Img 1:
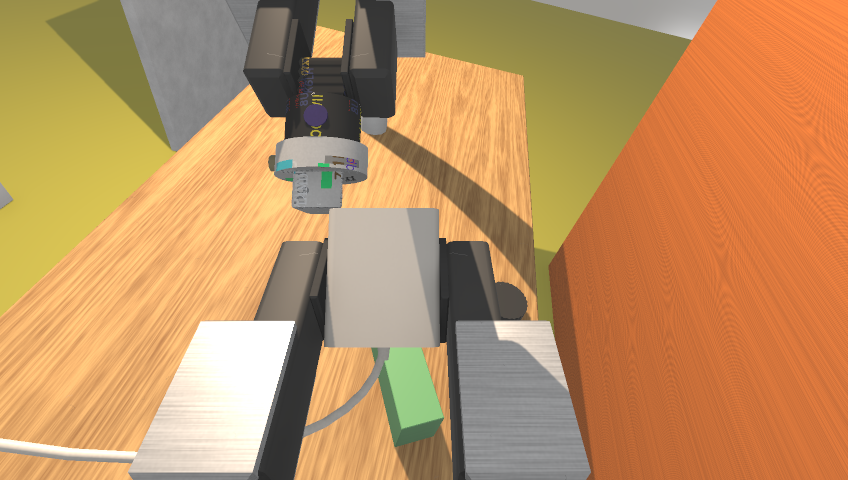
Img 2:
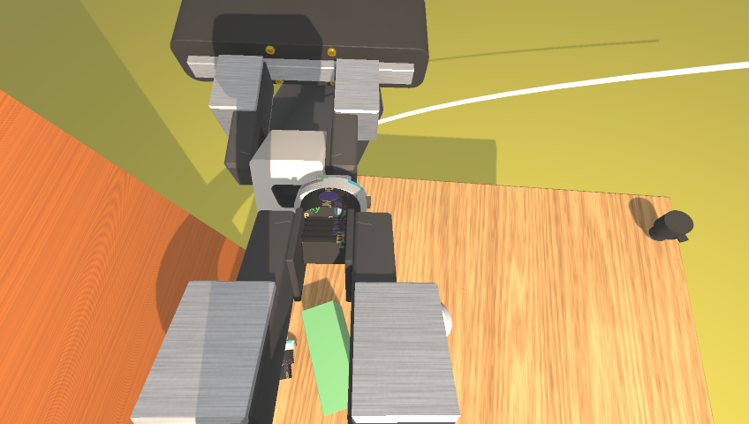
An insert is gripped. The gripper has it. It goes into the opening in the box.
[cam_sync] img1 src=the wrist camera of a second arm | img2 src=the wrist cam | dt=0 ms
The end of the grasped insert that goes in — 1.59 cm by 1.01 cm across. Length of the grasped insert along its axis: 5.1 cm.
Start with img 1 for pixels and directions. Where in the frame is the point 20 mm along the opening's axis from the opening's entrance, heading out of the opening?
(386, 165)

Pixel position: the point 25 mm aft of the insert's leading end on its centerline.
(323, 138)

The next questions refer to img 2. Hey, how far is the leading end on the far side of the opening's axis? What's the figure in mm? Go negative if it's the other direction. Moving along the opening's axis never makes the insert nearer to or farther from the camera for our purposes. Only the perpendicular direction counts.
-13.4

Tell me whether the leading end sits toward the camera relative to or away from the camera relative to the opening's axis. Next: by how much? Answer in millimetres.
toward, 13.4 mm

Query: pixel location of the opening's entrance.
(291, 196)

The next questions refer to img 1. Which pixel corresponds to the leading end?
(319, 210)

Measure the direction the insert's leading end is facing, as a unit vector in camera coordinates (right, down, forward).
[0.00, 0.99, -0.16]

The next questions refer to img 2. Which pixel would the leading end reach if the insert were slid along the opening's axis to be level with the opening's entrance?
(334, 182)

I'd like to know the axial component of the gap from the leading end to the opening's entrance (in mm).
1.8 mm

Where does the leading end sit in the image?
(334, 184)

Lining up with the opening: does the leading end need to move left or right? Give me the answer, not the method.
left

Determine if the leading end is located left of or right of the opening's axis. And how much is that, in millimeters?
right, 17.8 mm

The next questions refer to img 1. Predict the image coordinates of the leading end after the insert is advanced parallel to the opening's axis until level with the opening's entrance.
(319, 216)

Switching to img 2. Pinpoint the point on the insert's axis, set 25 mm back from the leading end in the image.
(329, 212)

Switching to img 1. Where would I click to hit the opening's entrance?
(385, 221)
